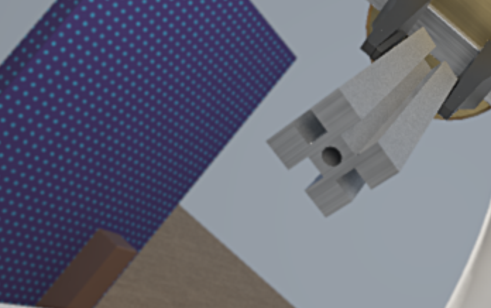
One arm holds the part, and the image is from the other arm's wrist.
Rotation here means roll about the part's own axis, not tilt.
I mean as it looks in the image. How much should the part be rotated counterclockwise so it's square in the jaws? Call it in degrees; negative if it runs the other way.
17
